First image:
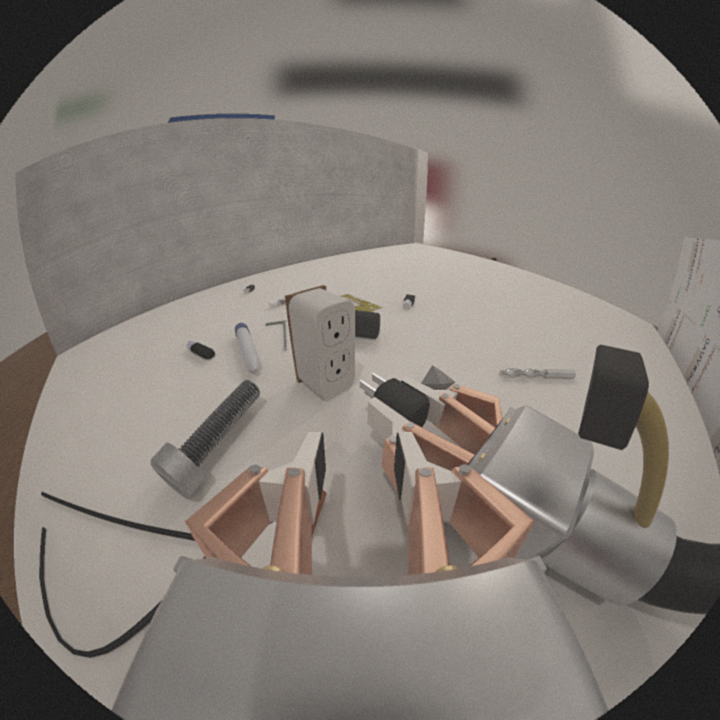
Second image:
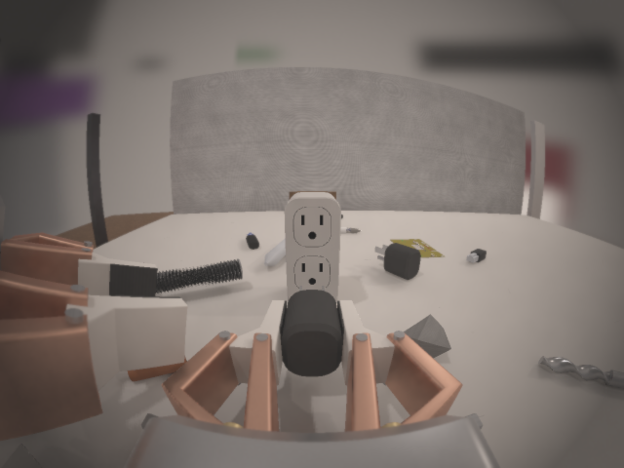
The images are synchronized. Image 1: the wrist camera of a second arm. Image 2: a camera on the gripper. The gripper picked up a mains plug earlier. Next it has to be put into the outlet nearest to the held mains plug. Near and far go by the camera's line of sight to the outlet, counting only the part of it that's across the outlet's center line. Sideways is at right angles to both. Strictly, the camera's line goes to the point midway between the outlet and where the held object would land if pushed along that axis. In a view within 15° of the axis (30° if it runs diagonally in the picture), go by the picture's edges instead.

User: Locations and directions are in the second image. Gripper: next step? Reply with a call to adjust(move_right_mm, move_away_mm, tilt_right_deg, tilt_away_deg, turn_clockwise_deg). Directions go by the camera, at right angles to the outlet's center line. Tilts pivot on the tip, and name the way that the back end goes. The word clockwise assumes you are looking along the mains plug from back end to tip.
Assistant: adjust(0.2, 0.1, 0, 0, 0)
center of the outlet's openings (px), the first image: (338, 365)
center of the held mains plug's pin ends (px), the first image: (366, 385)
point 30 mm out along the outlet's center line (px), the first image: (362, 382)
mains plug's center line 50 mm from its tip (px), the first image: (417, 419)
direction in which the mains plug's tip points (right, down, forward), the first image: [-0.67, -0.41, 0.61]
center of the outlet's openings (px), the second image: (312, 274)
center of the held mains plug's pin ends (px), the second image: (312, 297)
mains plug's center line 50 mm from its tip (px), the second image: (312, 354)
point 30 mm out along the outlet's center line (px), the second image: (312, 293)
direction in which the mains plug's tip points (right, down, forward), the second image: [0.00, -0.26, 0.97]
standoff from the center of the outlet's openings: 34.6 mm
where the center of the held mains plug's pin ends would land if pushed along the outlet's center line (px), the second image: (311, 274)
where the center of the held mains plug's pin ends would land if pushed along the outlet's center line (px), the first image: (337, 365)
